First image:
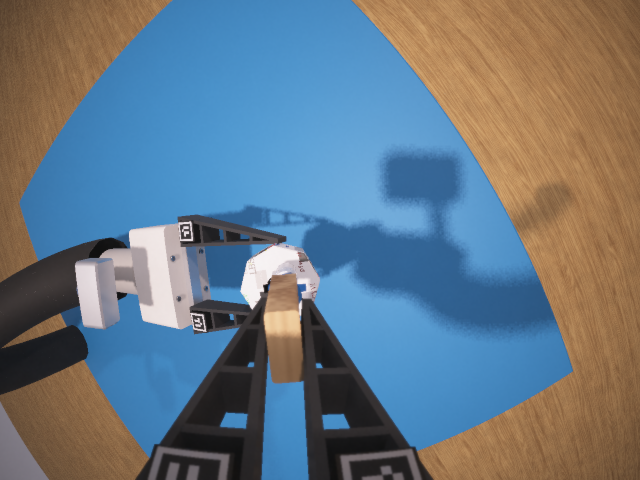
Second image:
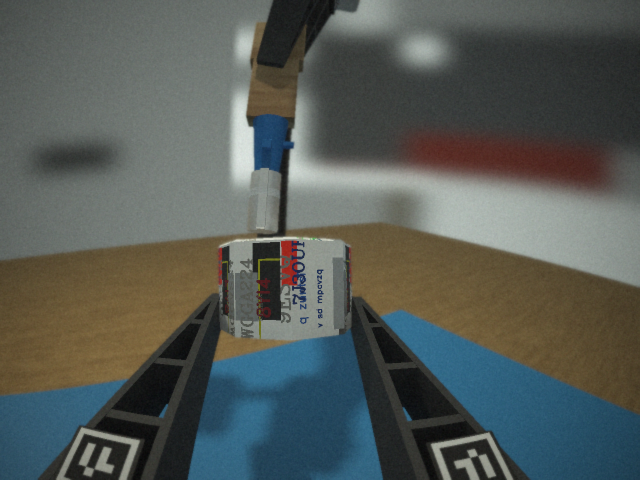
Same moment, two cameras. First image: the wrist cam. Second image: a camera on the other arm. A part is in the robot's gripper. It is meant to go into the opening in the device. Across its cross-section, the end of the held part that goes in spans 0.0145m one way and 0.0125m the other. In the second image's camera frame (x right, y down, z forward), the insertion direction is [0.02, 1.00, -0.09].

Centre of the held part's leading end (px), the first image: (286, 272)
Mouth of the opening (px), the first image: (278, 286)
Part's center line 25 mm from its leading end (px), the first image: (286, 282)
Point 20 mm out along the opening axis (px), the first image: (277, 294)
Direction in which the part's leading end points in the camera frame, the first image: [-0.06, -0.16, 0.99]
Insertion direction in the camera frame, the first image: [-0.05, -0.10, 0.99]
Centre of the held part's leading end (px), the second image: (262, 231)
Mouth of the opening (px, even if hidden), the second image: (286, 244)
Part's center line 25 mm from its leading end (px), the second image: (266, 172)
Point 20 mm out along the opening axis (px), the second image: (286, 193)
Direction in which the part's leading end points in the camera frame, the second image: [-0.05, 0.99, -0.10]
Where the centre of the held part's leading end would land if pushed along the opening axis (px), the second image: (262, 246)
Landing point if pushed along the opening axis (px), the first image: (286, 270)

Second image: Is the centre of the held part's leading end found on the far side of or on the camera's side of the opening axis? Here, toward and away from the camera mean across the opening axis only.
Far side

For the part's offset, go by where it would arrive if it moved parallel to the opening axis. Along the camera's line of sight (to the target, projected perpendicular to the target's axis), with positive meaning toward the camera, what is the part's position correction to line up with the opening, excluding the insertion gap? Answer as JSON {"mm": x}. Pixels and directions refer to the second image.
{"mm": 6.4}

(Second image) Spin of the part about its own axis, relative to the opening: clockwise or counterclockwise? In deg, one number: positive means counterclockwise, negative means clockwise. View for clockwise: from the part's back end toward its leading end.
-4

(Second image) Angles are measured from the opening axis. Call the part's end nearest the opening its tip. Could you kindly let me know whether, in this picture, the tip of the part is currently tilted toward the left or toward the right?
The tip is tilted toward the left.

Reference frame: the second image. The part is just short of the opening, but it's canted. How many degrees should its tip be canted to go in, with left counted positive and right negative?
-4°

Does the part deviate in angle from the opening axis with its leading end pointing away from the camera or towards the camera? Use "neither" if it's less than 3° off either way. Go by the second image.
neither

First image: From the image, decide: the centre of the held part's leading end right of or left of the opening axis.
Right
